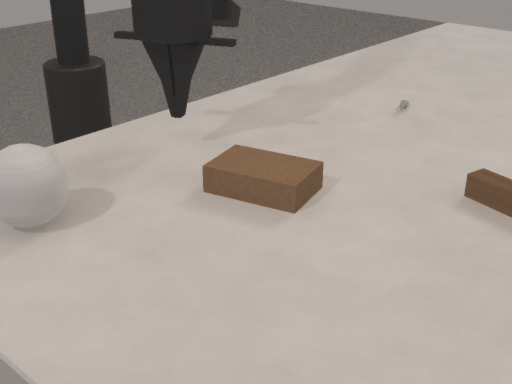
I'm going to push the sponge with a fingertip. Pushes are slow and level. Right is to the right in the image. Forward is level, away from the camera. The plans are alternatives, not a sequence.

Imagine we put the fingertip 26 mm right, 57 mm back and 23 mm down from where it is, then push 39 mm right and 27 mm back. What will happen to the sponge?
It slides along with almost no turn.

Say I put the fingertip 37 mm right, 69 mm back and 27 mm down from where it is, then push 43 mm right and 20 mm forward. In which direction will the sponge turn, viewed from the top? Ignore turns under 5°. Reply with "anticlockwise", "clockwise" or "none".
clockwise

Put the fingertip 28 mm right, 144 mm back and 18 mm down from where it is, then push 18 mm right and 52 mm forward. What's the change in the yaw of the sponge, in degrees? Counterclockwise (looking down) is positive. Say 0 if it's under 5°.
-19

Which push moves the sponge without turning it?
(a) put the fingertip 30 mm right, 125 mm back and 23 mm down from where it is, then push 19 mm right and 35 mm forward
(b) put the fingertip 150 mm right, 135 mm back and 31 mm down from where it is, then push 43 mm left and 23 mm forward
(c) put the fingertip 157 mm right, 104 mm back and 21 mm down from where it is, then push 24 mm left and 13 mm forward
(b)
